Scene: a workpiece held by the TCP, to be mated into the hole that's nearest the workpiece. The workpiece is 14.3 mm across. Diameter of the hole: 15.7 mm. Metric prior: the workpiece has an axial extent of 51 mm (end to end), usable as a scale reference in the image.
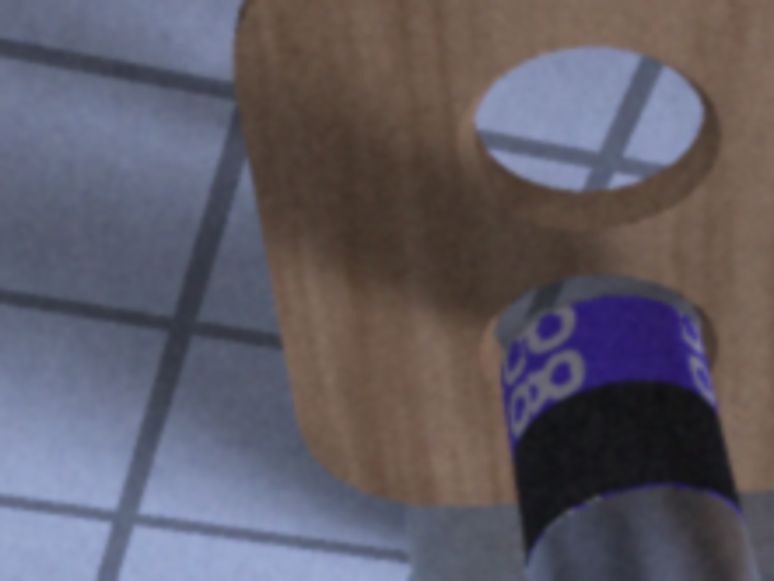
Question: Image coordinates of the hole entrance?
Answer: (598, 353)
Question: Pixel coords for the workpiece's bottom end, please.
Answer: (600, 358)
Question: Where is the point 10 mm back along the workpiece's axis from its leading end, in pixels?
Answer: (624, 482)
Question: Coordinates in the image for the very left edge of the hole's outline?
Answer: (492, 358)
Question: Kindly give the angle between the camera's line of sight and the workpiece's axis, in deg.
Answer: 53
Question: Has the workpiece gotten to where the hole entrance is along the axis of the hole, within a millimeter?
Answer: no
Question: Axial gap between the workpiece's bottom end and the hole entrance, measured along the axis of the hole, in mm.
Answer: 4.6 mm
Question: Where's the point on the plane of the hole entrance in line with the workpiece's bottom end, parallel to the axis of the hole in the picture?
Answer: (598, 305)
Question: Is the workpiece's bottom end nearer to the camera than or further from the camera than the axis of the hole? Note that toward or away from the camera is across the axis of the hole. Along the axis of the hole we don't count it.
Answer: nearer
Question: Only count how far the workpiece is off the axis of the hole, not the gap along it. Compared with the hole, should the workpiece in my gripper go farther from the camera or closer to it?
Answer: It should go farther from the camera.
